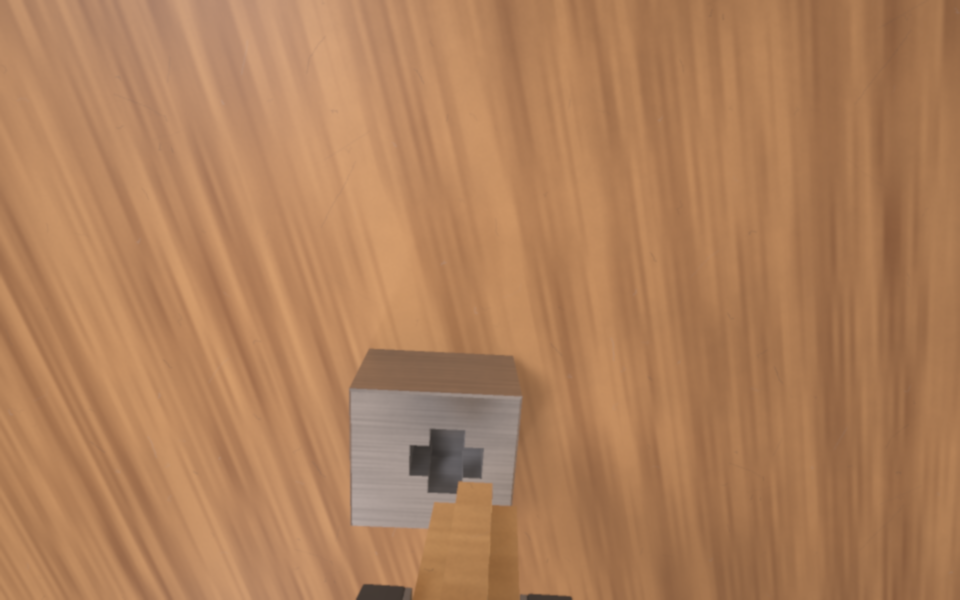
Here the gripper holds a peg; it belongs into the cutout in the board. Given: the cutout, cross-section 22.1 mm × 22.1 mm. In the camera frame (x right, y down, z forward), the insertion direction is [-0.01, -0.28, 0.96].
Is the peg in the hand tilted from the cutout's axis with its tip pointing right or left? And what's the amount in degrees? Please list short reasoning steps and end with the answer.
Tip at (475, 517)
20 mm back along its center line: (469, 583)
If it were straight, that would be at (476, 586)
The difference has a component of 7.7 px left
At about 5.01 px/mm, that's 7.7 / 5.01 = 1.5 mm
Its rear end leans asin(1.5 / 20) = 4° that way, so its tip points right
Final answer: 4° right
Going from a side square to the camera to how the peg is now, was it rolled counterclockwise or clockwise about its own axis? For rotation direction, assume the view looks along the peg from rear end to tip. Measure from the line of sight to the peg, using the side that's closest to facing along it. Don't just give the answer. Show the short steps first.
Across its tip, its midline runs from (436, 515) to (514, 519)
Square to the camera, that would run from (436, 512) to (513, 521)
So it's rolled about 4° counterclockwise
Final answer: Counterclockwise
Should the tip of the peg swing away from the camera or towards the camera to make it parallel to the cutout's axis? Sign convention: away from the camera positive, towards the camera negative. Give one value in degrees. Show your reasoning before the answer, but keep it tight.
If it were straight, the peg would be seen about 39° from end-on
It's seen about 37° from end-on
Its rear end leans 39 - 37 = 2° towards the camera, so its tip points away from the camera
Final answer: -2
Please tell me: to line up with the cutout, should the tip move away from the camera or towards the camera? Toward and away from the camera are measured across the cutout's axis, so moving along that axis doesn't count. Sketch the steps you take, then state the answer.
Tip at (475, 517), cutout at (446, 462)
Gap along the axis ≈ 31.5 mm
Pushed straight in, it lands at (473, 443)
Its miss has a component of 18.6 px towards the camera
Scale that way ≈ 2.93 px/mm
Offset = 18.6 / 2.93 = 6.3 mm
Final answer: Away
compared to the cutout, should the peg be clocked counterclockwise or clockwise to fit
clockwise
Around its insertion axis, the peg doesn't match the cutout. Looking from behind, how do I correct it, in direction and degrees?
Clockwise by 3°
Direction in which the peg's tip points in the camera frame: [0.06, -0.25, 0.97]
